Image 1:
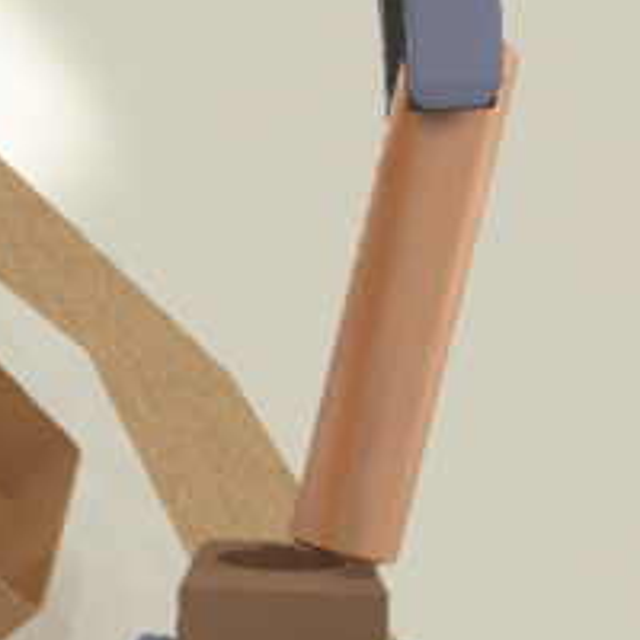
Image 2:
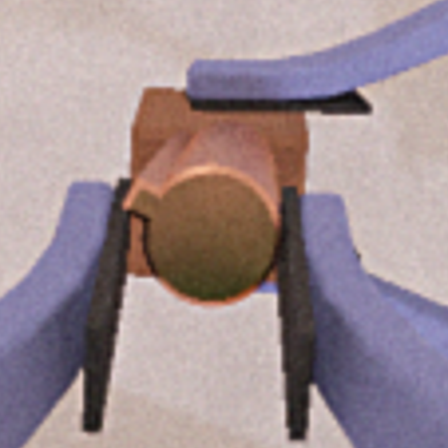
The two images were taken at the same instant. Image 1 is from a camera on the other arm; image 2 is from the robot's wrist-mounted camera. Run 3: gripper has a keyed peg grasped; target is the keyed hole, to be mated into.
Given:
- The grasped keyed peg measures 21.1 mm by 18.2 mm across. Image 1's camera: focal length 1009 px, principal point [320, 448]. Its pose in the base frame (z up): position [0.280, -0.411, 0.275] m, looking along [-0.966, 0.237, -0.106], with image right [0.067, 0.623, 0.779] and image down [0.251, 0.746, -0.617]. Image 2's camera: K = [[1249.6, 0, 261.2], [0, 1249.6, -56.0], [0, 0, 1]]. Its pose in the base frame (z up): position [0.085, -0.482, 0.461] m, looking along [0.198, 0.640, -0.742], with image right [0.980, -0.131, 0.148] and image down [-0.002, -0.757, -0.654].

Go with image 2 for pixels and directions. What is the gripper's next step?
Swing the keyed peg's tail end 11° away from the viewer, pivoting on its leading end. Roll it 24° anticlockwise, as seen from its tail end. Move the keyed peg 10 mm away from the viewer. Then slide it straight in.
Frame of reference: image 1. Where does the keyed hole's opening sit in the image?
[279, 559]
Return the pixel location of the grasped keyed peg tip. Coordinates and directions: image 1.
[342, 551]
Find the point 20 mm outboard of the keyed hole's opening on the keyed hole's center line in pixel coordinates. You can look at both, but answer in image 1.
[284, 436]
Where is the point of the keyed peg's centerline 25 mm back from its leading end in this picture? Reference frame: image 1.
[378, 401]
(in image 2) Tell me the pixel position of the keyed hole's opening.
[226, 214]
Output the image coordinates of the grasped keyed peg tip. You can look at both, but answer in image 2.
[228, 167]
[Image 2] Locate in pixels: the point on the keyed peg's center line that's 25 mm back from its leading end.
[224, 182]
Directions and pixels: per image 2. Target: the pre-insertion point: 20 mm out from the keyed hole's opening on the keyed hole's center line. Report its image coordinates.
[225, 251]
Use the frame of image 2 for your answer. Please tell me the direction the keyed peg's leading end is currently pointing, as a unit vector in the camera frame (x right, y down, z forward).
[0.00, 0.07, 1.00]
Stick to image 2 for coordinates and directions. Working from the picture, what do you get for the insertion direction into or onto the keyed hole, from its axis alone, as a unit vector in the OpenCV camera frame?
[-0.02, -0.12, 0.99]
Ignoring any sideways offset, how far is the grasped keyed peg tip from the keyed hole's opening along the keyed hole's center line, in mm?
2 mm
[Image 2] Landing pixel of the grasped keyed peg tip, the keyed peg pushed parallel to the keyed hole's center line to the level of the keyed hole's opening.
[228, 164]
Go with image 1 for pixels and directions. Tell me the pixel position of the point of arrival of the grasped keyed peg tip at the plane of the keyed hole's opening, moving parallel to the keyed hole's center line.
[341, 561]
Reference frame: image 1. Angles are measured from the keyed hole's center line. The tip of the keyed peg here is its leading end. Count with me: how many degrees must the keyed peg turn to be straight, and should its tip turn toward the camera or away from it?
2 degrees, away from the camera.
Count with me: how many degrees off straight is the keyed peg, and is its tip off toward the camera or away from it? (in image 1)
2 degrees, toward the camera.
